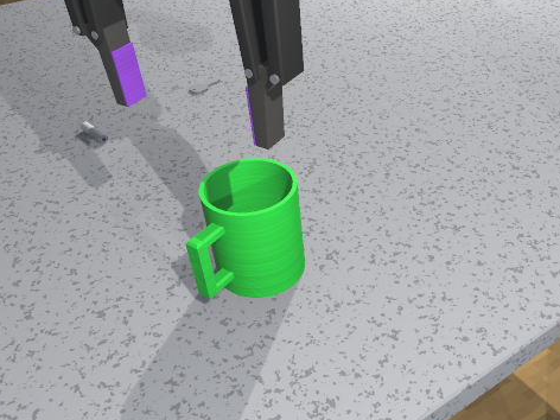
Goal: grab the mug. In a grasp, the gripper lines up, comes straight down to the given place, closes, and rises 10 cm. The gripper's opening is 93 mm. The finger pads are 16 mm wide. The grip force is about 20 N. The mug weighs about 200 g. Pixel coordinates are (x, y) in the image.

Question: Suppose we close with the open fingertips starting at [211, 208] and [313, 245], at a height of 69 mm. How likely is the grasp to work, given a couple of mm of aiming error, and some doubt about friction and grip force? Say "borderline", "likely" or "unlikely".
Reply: unlikely
